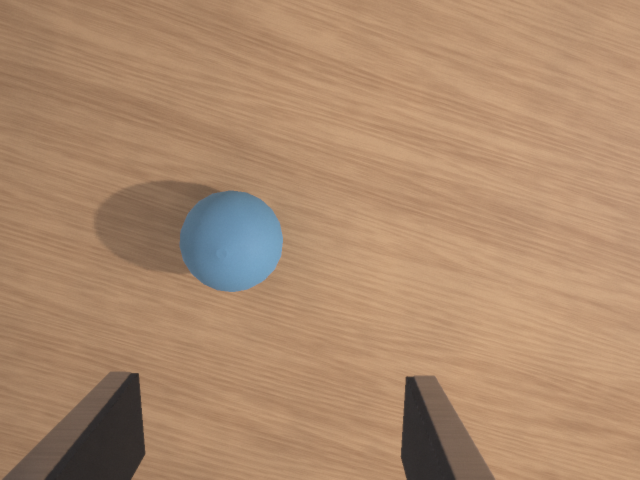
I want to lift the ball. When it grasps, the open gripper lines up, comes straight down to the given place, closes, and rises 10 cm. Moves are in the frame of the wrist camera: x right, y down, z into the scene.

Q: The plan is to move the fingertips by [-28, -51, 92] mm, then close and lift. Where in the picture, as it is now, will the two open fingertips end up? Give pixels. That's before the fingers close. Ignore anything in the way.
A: [163, 217] and [301, 219]

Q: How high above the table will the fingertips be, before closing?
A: 26 mm

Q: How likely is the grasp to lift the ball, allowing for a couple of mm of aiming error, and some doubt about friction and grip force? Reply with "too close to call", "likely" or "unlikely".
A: likely

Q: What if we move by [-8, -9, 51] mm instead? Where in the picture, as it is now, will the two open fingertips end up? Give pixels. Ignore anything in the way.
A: [177, 332] and [352, 334]

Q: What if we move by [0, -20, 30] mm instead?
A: [182, 310] and [384, 313]
